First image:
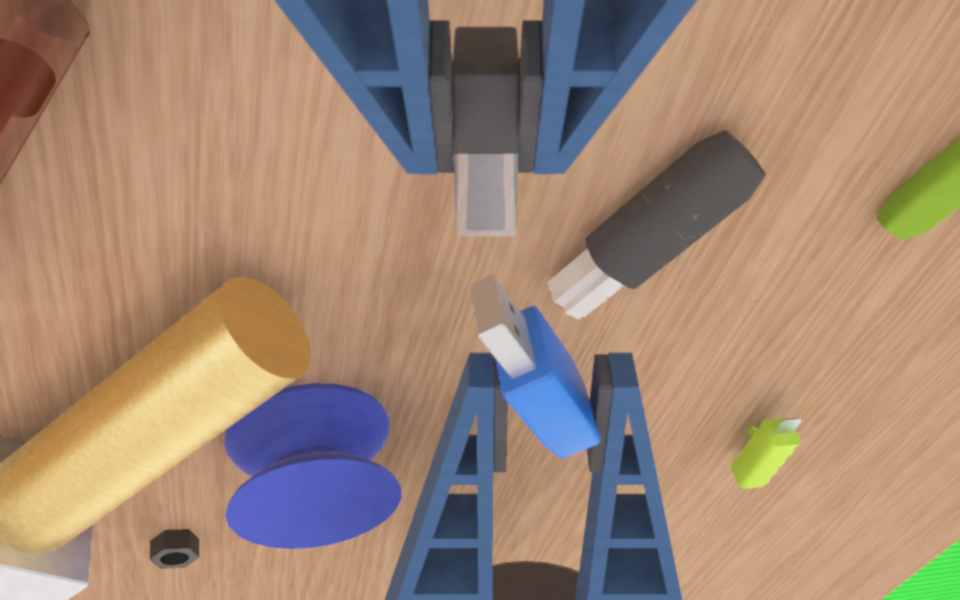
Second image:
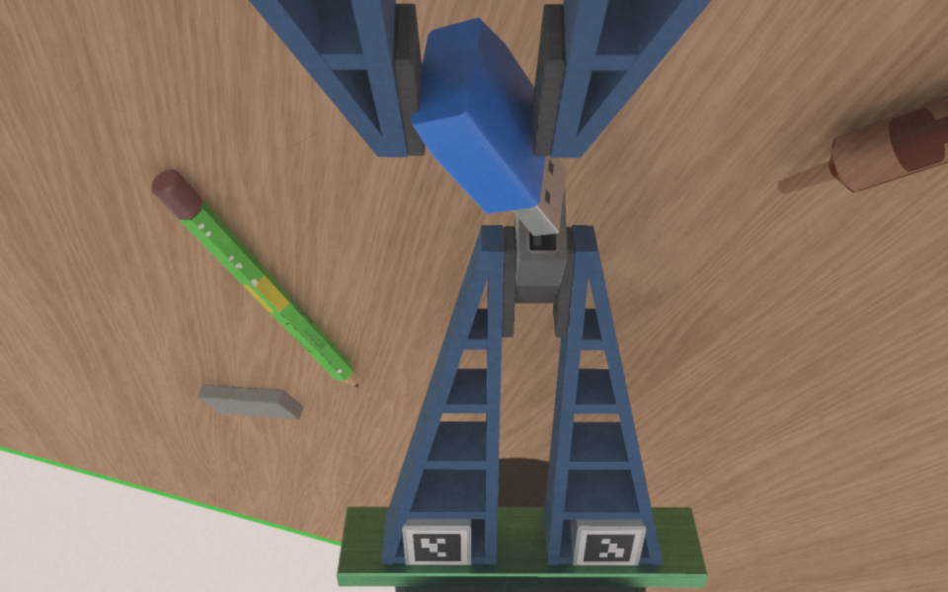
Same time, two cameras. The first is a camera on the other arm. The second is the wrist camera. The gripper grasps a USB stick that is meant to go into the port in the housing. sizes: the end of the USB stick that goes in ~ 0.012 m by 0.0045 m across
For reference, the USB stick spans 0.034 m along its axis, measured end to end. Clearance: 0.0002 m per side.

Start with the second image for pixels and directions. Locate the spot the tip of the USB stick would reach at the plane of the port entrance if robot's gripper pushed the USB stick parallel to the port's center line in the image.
(543, 239)
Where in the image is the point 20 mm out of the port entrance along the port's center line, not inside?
(551, 166)
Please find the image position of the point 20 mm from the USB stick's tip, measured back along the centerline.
(495, 132)
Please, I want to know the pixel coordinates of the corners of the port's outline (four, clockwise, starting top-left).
(528, 188), (554, 188), (556, 250), (529, 250)
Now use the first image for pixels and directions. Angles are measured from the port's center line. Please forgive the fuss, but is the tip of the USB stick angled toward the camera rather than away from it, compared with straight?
Yes
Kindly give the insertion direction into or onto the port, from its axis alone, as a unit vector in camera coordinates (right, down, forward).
[0.00, -0.78, -0.63]
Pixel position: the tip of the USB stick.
(485, 303)
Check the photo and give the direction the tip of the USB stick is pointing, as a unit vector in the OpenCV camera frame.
[-0.46, -0.61, -0.65]
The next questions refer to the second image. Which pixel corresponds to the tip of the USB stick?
(550, 202)
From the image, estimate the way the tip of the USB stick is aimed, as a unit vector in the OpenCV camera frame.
[0.46, 0.40, 0.79]
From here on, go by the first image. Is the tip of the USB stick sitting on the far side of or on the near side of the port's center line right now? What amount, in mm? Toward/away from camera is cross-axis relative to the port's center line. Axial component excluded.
4 mm to the near side
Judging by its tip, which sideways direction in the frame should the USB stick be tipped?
Right
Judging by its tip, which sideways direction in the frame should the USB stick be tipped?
Right
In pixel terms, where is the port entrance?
(485, 206)
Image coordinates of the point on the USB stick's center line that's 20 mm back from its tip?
(539, 374)
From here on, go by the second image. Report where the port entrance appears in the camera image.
(542, 219)
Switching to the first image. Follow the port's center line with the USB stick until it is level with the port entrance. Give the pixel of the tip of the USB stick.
(485, 221)
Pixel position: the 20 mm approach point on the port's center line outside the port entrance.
(485, 310)
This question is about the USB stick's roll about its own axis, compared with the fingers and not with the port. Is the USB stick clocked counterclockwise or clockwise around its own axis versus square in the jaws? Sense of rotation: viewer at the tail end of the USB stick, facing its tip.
clockwise
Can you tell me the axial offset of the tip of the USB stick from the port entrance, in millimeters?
15
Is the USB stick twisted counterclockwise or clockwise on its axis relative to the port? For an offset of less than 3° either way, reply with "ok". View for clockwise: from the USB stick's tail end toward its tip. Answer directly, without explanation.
clockwise
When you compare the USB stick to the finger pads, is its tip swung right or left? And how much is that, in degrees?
27.4° left
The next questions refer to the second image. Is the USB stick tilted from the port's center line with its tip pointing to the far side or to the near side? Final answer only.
near side
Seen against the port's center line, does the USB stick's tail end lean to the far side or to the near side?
far side
